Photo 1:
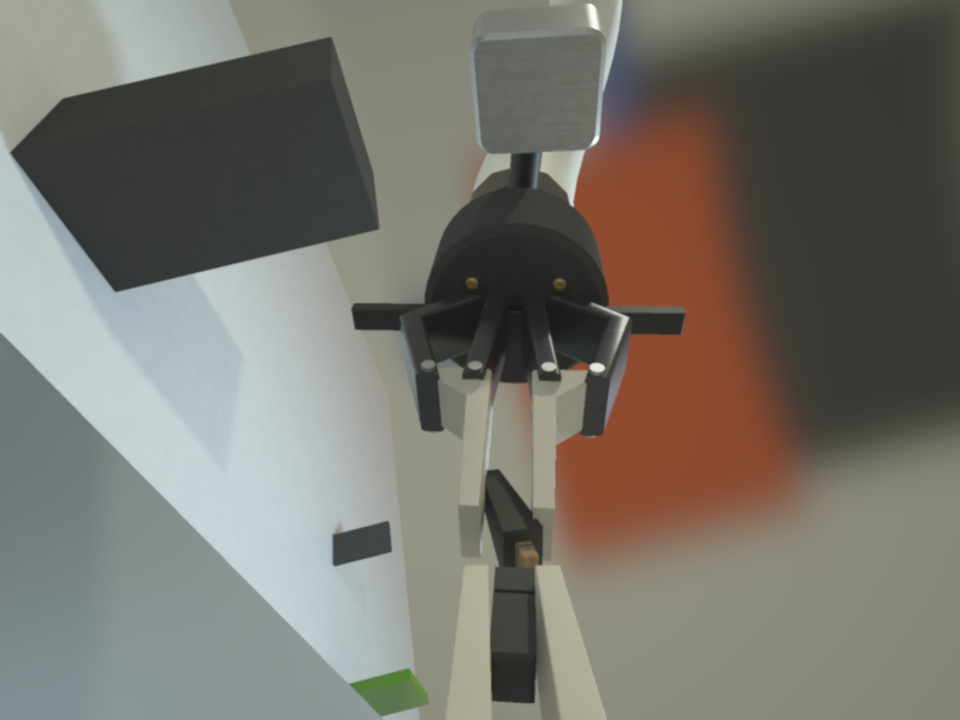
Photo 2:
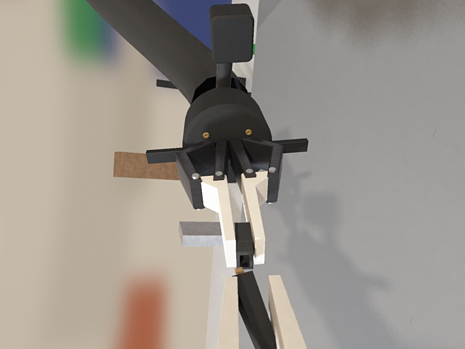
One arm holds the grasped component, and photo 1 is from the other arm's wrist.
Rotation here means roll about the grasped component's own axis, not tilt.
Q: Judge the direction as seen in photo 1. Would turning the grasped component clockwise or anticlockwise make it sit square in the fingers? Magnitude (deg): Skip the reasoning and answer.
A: clockwise, 0.7°
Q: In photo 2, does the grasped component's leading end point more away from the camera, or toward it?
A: away
